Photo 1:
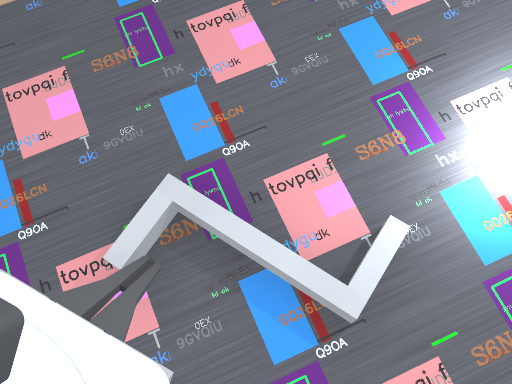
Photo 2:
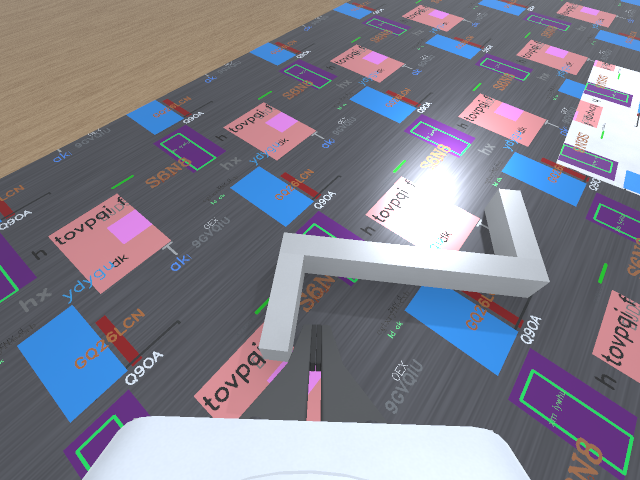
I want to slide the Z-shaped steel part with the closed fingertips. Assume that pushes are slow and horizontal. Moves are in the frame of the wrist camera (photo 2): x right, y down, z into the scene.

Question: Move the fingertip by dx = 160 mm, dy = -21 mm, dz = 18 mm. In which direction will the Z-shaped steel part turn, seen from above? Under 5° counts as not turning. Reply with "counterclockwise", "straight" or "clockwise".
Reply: straight

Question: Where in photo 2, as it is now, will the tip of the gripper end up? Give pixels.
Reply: (592, 282)
